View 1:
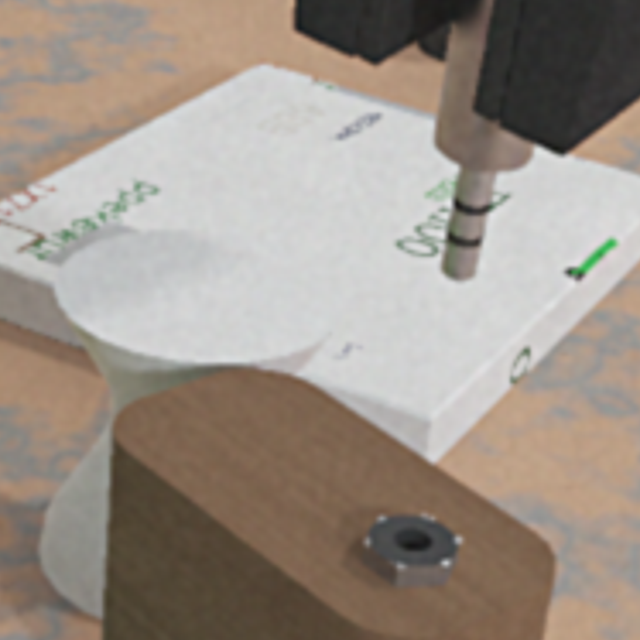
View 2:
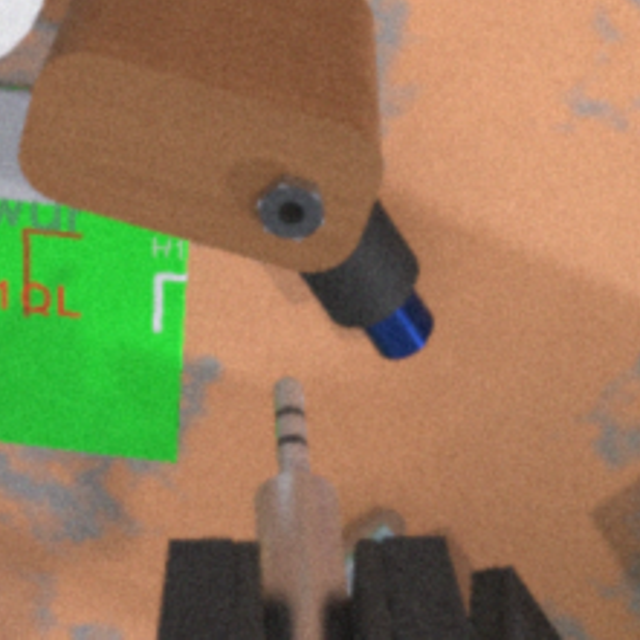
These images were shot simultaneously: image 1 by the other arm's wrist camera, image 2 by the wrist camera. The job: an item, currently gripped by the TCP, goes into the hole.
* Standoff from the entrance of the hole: 30.3 mm
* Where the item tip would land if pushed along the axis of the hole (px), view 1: (417, 544)
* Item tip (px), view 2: (287, 383)
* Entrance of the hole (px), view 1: (412, 540)
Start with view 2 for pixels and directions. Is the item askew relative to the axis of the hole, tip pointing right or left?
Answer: Left
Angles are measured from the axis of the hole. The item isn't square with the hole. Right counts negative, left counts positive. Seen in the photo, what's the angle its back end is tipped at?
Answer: -6°
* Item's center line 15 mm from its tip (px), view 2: (296, 507)
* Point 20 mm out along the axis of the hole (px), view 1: (438, 367)
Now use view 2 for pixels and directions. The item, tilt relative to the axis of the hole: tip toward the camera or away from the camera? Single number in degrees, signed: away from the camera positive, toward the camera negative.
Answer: -6
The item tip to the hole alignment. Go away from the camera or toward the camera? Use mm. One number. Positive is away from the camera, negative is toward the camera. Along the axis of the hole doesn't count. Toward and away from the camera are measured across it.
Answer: -0.3
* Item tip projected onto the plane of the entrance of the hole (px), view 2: (295, 215)
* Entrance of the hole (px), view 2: (291, 213)
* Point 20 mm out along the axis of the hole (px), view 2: (285, 317)
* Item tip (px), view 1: (457, 274)
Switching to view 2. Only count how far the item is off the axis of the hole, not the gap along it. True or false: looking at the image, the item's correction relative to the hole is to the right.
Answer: False
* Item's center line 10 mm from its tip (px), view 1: (475, 183)
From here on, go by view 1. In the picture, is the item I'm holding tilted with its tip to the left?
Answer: Yes
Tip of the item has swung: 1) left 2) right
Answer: 1
